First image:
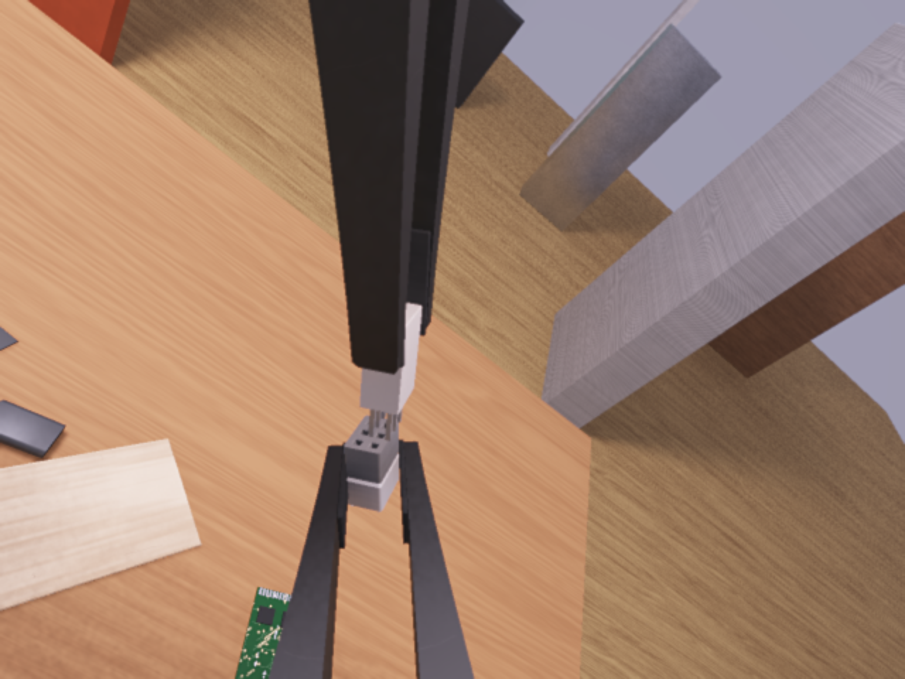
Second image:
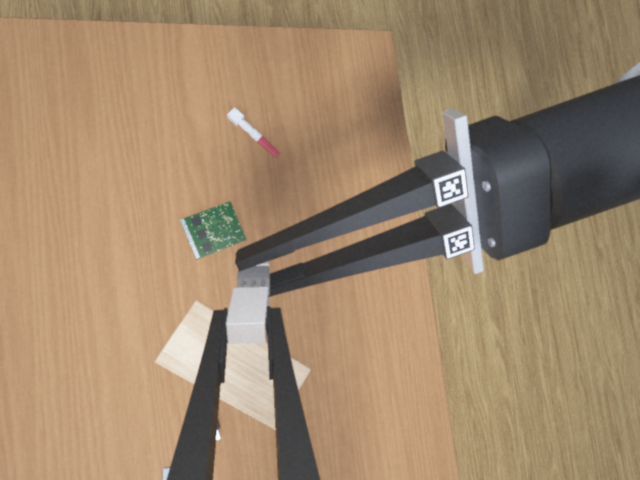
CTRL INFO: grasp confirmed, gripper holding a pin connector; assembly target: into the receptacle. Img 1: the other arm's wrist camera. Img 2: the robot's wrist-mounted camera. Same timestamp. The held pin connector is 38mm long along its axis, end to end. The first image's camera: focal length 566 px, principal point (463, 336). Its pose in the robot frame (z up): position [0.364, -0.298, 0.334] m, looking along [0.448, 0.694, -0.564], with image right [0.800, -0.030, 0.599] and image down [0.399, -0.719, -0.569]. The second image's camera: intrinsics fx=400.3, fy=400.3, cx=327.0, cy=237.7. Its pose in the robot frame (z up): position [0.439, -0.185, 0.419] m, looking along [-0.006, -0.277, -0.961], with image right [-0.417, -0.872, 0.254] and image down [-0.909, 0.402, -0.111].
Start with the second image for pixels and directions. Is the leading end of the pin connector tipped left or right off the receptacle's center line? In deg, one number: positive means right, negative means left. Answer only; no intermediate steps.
+4
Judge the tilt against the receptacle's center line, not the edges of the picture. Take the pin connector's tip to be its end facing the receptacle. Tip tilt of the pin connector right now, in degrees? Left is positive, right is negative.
-4°
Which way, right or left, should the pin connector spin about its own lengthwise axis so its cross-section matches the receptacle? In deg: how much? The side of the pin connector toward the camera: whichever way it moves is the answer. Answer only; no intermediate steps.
3° right
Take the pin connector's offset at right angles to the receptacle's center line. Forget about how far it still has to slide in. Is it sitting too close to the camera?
Yes
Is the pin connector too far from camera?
No
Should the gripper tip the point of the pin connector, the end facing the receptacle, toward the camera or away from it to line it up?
Toward the camera
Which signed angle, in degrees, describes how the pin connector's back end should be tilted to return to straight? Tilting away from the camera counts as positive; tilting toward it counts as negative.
+3°
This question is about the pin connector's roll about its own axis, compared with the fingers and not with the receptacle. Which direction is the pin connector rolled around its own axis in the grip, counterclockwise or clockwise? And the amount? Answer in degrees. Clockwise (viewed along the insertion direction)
3° counterclockwise
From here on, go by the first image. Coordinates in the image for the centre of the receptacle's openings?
(372, 433)
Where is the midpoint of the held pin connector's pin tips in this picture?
(385, 428)
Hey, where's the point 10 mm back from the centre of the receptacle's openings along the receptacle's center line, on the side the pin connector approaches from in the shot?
(371, 406)
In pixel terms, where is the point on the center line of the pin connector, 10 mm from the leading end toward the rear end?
(387, 399)
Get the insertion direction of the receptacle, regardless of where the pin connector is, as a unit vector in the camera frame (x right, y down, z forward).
[-0.05, 0.89, 0.46]
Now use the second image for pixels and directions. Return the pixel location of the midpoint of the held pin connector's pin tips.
(253, 284)
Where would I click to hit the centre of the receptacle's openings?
(253, 287)
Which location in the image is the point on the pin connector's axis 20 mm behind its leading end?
(249, 308)
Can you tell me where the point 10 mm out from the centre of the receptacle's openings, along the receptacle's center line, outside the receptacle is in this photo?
(253, 299)
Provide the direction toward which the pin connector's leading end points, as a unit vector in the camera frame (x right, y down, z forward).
[-0.08, -0.46, 0.89]
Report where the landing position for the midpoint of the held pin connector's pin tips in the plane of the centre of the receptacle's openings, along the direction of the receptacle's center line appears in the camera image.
(253, 280)
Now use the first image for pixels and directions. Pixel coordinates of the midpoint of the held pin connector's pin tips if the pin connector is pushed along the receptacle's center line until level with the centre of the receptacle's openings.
(385, 436)
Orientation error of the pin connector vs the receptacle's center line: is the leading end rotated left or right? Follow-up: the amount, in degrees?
5° left
